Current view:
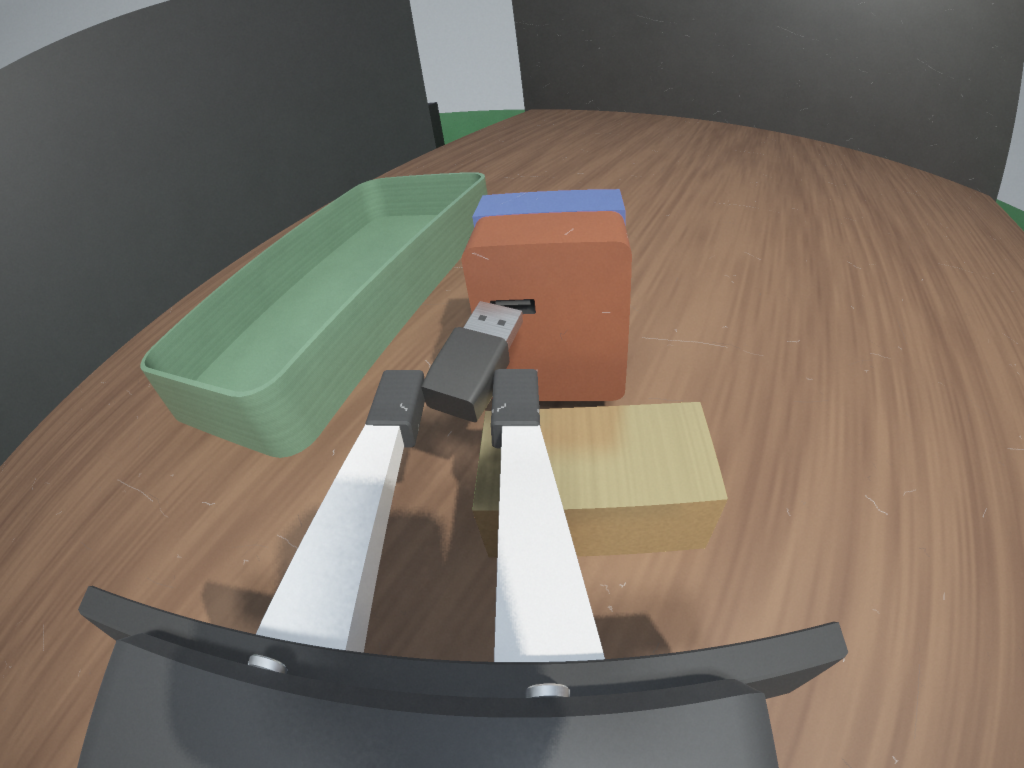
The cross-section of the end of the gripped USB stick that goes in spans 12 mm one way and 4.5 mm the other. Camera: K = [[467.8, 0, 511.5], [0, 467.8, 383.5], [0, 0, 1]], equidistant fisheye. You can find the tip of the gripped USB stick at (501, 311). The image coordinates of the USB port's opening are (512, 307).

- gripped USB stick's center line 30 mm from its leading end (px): (450, 401)
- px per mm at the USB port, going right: 3.6
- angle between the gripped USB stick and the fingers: 26.7 degrees
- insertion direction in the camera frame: [0.11, -0.68, 0.72]
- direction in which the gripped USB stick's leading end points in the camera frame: [0.37, -0.77, 0.53]
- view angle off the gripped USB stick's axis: 51.0 degrees
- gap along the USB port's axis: 6.6 mm
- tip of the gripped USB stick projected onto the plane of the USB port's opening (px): (504, 297)
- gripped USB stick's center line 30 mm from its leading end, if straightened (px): (483, 390)

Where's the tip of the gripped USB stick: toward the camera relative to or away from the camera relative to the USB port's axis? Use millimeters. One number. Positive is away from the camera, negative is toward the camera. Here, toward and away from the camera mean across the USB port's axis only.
-2.5

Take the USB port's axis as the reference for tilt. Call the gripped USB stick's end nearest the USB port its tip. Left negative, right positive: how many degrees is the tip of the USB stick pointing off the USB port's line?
13.3°

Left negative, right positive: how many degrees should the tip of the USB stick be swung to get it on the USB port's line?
-13.3°

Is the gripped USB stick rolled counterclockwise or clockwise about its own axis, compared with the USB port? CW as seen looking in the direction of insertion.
clockwise

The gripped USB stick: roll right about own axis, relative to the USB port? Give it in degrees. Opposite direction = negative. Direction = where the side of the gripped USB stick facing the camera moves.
5.4

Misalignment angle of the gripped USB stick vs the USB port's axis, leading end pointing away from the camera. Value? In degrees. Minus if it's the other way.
-14.5

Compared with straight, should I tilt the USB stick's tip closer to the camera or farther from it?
Farther from the camera.
